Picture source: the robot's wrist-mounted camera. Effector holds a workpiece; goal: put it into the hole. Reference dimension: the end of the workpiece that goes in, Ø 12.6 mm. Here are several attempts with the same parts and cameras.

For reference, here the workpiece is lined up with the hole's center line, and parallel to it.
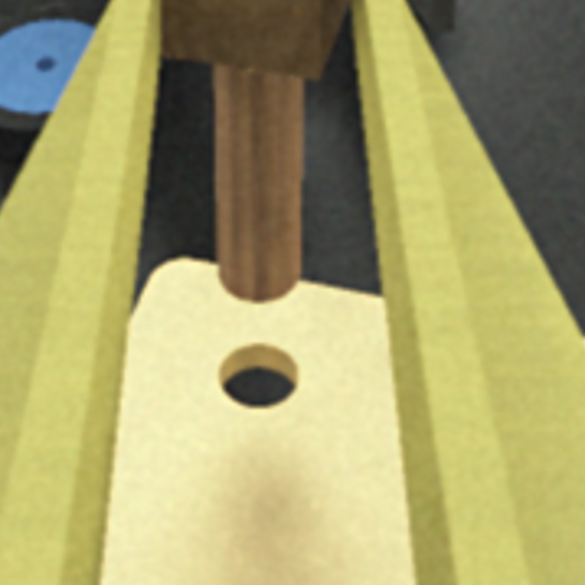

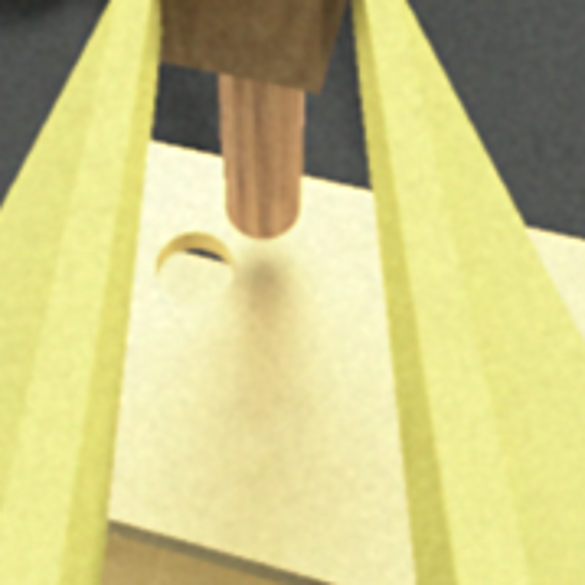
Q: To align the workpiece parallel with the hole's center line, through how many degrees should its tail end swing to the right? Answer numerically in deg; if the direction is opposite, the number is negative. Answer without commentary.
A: +1
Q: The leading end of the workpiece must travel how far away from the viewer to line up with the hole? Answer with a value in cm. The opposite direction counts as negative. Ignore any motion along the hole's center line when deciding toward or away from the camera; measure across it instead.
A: -0.4
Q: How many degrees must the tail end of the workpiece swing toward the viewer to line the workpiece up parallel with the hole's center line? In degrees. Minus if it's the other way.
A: 0
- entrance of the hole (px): [194, 266]

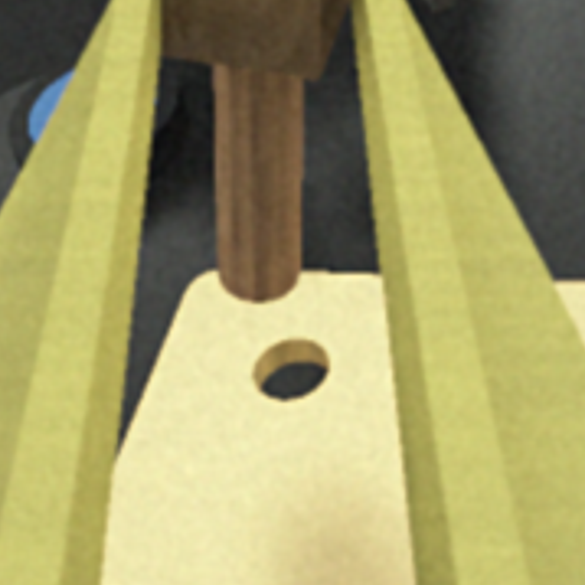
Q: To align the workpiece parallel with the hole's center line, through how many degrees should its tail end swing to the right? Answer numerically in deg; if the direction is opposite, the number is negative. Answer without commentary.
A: -11
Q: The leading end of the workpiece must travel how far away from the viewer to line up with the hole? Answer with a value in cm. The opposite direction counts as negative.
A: +0.5
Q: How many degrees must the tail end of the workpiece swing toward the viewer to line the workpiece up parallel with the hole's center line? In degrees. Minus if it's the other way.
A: -3
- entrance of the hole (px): [291, 368]

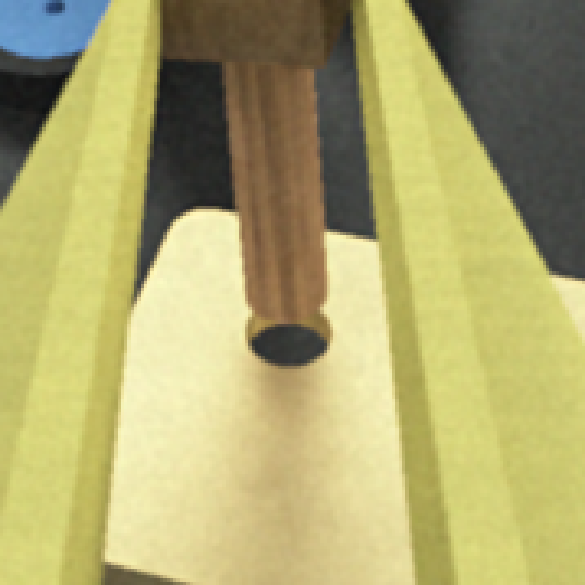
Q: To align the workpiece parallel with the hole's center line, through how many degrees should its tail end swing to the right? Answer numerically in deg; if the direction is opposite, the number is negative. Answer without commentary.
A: +5
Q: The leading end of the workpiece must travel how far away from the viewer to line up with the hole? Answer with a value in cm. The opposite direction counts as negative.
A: -0.3
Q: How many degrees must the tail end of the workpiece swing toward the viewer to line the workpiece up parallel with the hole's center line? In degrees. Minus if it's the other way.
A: +7
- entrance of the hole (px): [288, 331]
